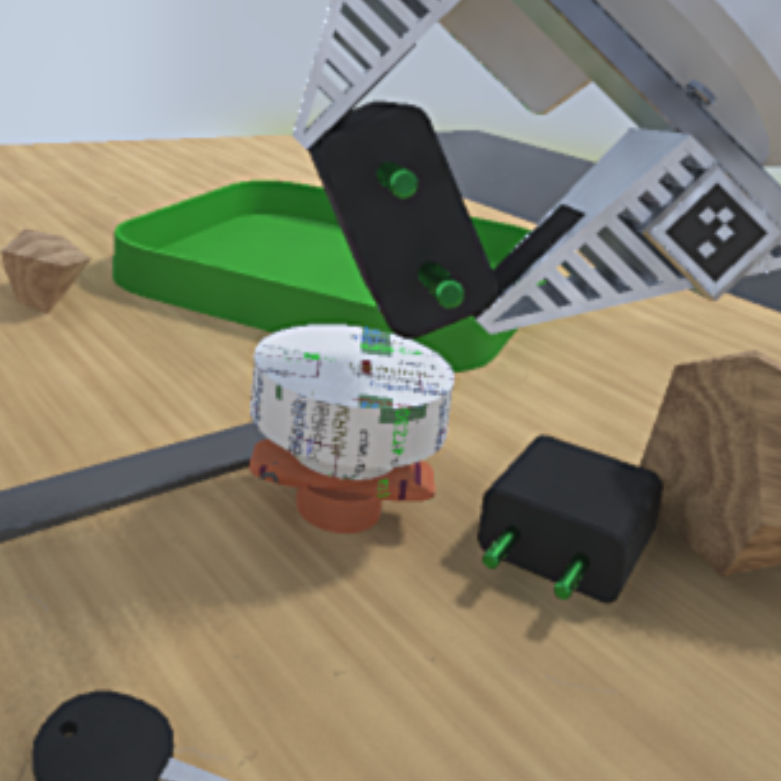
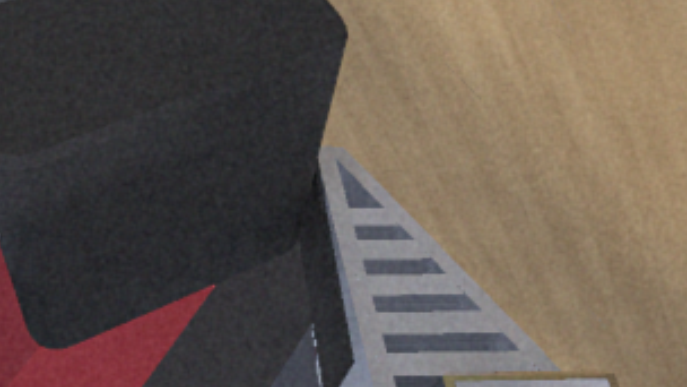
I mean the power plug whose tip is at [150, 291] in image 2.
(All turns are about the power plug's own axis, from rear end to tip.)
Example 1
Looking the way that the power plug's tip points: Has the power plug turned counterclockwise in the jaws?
Yes
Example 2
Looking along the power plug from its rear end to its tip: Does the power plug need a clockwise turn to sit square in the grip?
Yes
